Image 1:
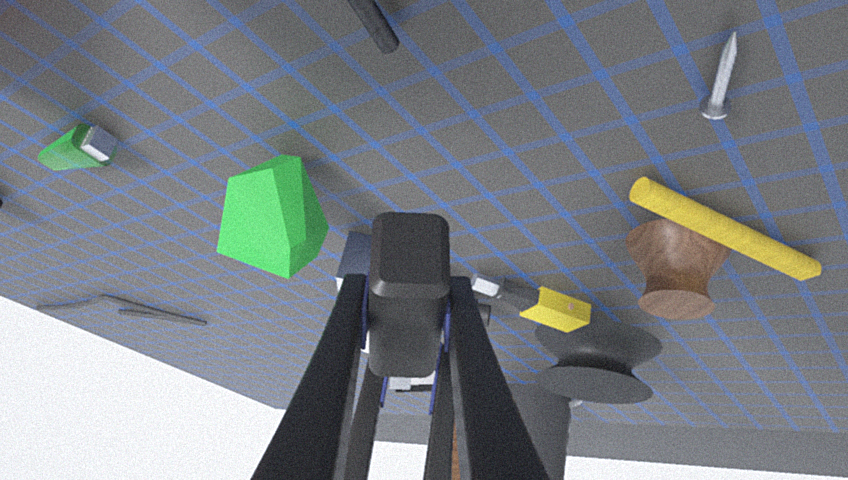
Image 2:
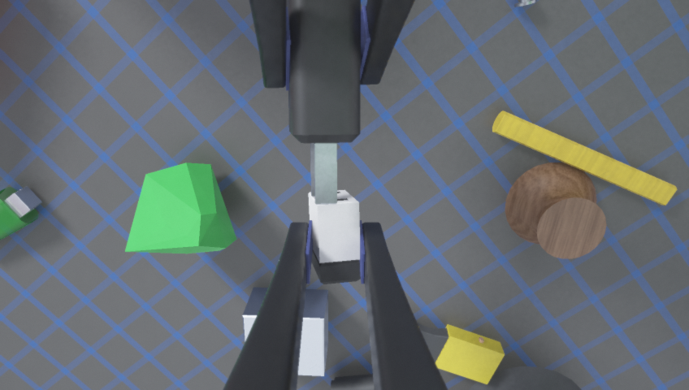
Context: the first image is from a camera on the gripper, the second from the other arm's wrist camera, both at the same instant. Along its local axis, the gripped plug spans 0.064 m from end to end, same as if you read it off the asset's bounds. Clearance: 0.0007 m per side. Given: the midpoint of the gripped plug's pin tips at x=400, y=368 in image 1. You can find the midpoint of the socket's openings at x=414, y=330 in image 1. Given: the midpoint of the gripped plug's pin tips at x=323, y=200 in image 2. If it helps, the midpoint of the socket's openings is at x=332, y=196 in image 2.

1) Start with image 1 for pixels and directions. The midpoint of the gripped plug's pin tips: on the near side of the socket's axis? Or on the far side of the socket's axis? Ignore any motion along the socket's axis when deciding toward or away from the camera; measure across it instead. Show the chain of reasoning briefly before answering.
Image 1: tip at x=400, y=368, socket at x=414, y=330
Image 2: tip at x=323, y=200, socket at x=332, y=196
Let g be the gap along the axis, d the offset away from image 1's camera, and s the offset to the right in image 1
s ≈ -4.3 mm
In image 1 it looks -12.1 mm out along the axis: 0.48 g + 0.88 d + 0.02 s = -12.1
In image 2 it looks -1.1 mm out along the axis: 0.98 g + 0.19 d + 0.02 s = -1.1
Solving: g = 1.8 mm, d = -14.6 mm
Answer: Near side

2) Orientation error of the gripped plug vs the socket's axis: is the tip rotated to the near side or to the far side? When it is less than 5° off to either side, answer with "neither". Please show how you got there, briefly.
Tip at x=400, y=368
50 mm back along its center line: x=408, y=280
If it were straight, that would be at x=401, y=282
The difference has a component of 2.5 px to the far side
At about 3.29 px/mm, that's 2.5 / 3.29 = 0.8 mm
Its rear end leans asin(0.8 / 50) = 1° that way, so its tip points to the near side
Answer: neither

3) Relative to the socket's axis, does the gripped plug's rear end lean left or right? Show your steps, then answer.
Tip at x=400, y=368
50 mm back along its center line: x=408, y=280
If it were straight, that would be at x=401, y=282
The difference has a component of 6.6 px right
At about 3.92 px/mm, that's 6.6 / 3.92 = 1.7 mm
Its rear end leans asin(1.7 / 50) = 2° that way, so its tip points left
Answer: Right

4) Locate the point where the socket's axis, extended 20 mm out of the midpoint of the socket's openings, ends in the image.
x=416, y=299

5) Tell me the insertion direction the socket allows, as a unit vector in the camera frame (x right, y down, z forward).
[-0.02, 0.59, 0.81]

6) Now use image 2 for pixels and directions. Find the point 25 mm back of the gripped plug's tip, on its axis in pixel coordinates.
x=322, y=116

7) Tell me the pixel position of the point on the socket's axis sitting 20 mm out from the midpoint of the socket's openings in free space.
x=330, y=135

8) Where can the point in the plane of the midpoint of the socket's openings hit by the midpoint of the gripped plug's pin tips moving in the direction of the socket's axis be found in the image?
x=323, y=206

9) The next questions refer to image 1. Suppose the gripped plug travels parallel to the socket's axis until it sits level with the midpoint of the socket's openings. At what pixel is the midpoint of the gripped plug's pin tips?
x=400, y=371
